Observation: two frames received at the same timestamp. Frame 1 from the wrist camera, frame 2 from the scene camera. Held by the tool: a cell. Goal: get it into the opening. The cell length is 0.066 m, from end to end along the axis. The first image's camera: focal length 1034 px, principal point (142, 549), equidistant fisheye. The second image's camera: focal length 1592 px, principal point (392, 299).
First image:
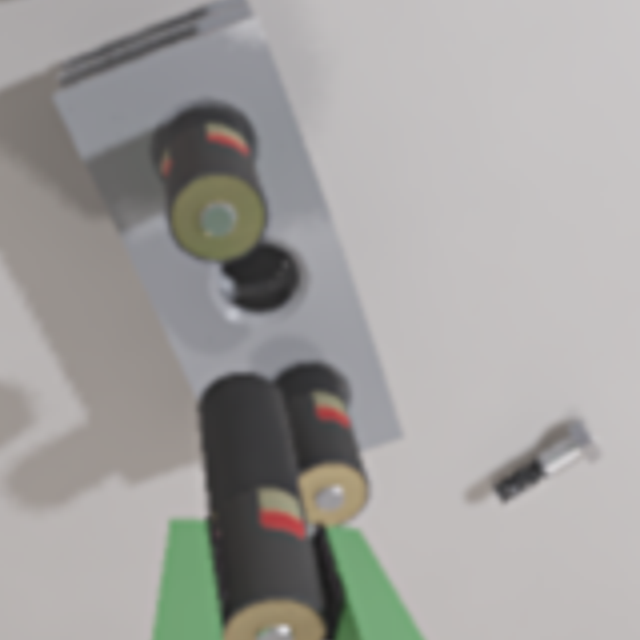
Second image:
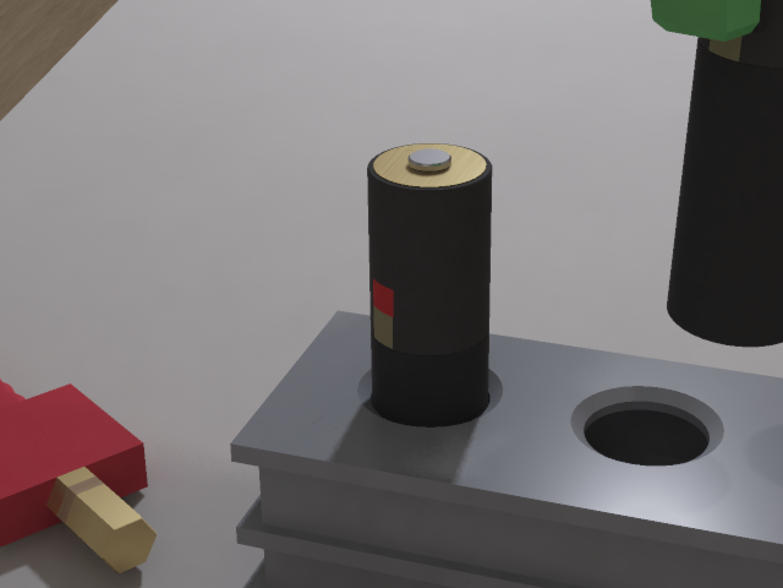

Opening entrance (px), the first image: (259, 282)
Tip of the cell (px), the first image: (239, 406)
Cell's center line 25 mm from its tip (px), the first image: (251, 481)
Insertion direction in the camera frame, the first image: [-0.01, -0.66, 0.75]
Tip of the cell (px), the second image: (734, 315)
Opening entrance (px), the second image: (646, 424)
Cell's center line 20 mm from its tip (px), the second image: (753, 178)
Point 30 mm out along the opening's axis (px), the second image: (659, 243)
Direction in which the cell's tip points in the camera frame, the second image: [-0.02, 0.88, 0.48]
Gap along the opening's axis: 2.6 cm
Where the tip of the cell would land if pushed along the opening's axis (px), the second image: (718, 480)
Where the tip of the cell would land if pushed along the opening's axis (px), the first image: (229, 343)

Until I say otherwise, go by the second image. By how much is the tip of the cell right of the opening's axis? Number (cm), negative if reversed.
1.1

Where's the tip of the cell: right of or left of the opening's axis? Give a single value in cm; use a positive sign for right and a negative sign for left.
1.1

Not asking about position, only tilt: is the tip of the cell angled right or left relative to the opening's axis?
Left

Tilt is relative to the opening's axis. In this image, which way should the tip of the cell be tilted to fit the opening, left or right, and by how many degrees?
Right, 2.1 degrees

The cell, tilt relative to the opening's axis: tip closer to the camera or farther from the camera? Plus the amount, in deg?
0.7 deg farther

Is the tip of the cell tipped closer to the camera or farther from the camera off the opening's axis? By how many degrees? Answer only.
0.7 deg farther

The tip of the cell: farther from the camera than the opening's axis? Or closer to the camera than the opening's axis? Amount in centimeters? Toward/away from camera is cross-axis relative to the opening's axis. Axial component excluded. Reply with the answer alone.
1.3 cm closer

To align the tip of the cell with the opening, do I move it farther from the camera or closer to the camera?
Farther

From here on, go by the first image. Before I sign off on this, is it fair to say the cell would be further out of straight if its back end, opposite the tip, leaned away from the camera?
Yes

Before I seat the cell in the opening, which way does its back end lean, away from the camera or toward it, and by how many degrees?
Away from the camera, by 2.2 degrees.

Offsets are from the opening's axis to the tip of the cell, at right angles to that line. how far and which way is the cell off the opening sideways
9 mm left

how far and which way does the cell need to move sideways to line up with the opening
9 mm right
